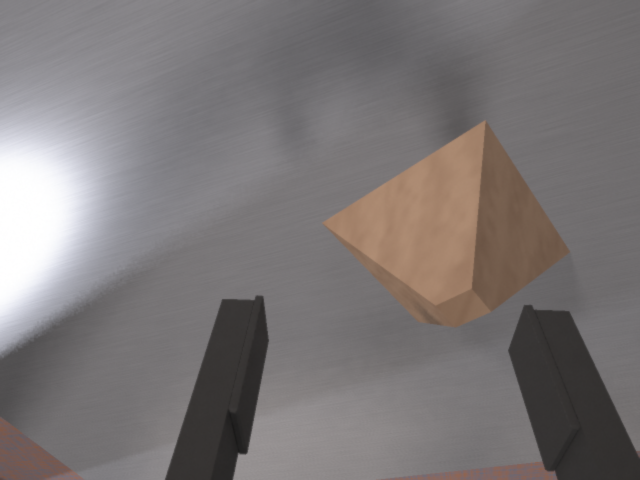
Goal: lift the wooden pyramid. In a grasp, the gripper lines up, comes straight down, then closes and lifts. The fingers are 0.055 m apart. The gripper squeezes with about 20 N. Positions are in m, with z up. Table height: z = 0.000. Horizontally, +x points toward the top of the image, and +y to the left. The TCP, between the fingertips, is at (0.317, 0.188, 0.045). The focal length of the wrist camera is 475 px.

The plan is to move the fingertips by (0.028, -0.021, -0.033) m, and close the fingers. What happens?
The fingers miss it, and close on air.
